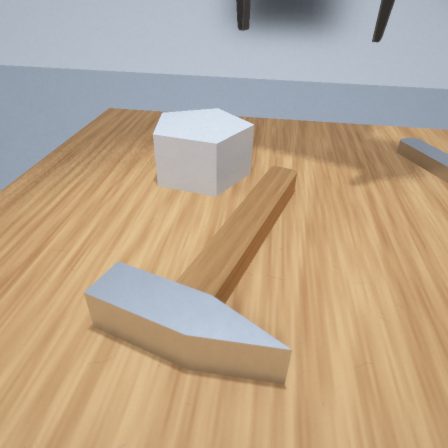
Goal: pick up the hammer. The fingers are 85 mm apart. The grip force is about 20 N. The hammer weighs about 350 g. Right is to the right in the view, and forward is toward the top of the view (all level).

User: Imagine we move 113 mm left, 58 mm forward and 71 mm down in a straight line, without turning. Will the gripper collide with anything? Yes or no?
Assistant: Yes
